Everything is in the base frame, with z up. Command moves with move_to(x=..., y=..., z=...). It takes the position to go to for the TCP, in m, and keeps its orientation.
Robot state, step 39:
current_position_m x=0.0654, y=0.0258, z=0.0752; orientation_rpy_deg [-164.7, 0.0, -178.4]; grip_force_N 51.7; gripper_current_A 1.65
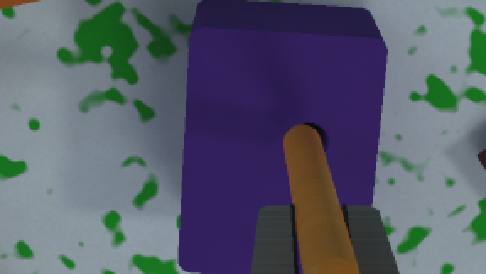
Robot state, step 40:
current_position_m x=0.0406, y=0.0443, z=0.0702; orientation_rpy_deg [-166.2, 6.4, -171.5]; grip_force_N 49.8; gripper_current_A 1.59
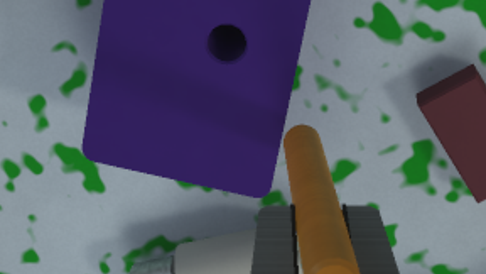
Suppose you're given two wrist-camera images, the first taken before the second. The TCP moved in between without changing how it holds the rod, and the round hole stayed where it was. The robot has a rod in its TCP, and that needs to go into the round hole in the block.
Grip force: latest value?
49.8 N

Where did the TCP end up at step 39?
x=0.0654, y=0.0258, z=0.0752
